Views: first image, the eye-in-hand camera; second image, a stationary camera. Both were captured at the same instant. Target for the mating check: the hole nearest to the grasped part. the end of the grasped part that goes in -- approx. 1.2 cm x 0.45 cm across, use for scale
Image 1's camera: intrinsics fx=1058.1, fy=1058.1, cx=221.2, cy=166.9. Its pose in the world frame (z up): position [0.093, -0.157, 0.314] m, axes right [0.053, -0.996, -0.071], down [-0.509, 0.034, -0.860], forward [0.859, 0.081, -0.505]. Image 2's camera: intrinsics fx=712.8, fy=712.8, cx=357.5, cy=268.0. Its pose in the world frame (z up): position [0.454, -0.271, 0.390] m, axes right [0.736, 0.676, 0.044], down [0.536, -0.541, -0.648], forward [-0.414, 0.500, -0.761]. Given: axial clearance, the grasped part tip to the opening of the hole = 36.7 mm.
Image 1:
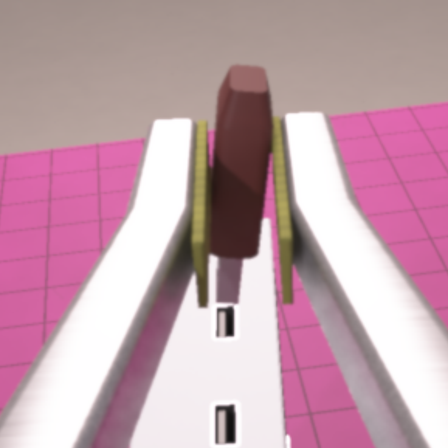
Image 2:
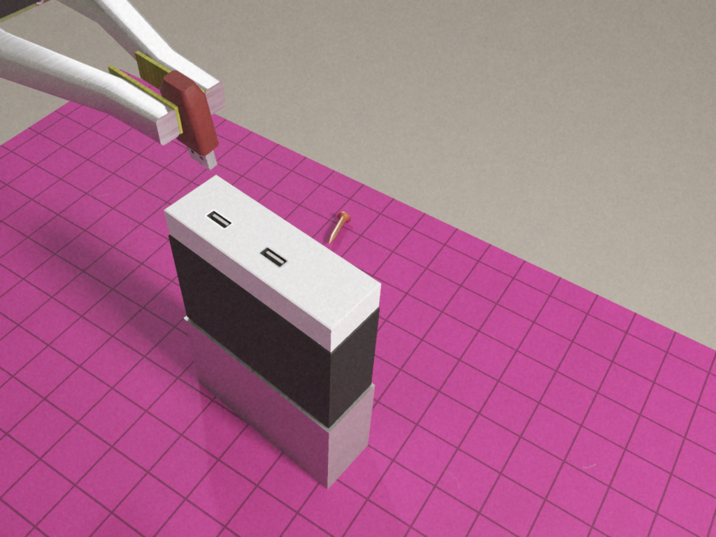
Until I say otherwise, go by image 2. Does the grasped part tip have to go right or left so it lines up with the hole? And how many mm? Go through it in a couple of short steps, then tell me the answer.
Tip at x=203, y=160, hole at x=219, y=219
Gap along the axis ≈ 36.7 mm
Pushed straight in, it lands at x=213, y=222
Its miss has a component of 6.0 px left
Scale that way ≈ 2.22 px/mm
Offset = 6.0 / 2.22 = 2.7 mm
Answer: Right, 2.7 mm

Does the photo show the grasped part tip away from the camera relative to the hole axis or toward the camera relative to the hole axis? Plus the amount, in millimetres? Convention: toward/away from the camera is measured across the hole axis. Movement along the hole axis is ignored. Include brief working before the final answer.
Image 2: tip at x=203, y=160, hole at x=219, y=219
Image 1: tip at x=227, y=287, hole at x=225, y=424
Let g be the gap along the axis, d the offset away from image 2's camera, and s the offset to the right in image 2
s ≈ -2.7 mm
In image 2 it looks 25.1 mm out along the axis: 0.7 g + 0.71 d = 25.1
In image 1 it looks 25.8 mm out along the axis: 0.72 g - 0.53 d + 0.45 s = 25.8
Solving: g = 36.8 mm, d = -1.0 mm
Answer: Toward, 1.0 mm

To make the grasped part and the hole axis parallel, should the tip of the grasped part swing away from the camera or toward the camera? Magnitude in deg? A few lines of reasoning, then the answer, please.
If it were straight, the grasped part would be seen about 49° from end-on
It's seen about 43° from end-on
Its upper end leans 49 - 43 = 6° toward the camera, so its tip points away from the camera
Answer: Toward, 6°

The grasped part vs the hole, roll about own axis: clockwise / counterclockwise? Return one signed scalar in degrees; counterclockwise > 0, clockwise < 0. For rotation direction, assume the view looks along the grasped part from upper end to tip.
0

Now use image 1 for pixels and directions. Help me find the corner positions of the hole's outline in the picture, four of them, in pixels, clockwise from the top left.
x=214, y=404, x=236, y=403, x=237, y=444, x=213, y=446

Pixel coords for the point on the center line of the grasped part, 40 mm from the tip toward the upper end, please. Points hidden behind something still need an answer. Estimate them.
x=245, y=101

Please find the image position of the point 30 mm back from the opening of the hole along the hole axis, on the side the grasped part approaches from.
x=215, y=313

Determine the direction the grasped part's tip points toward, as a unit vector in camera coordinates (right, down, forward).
[-0.08, 0.88, 0.47]

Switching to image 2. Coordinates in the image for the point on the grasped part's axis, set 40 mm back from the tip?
x=181, y=89

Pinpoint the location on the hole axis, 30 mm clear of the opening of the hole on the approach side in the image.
x=211, y=170

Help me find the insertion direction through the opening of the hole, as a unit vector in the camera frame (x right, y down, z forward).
[-0.04, 0.65, 0.76]

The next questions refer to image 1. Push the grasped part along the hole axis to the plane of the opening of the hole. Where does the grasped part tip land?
x=238, y=425
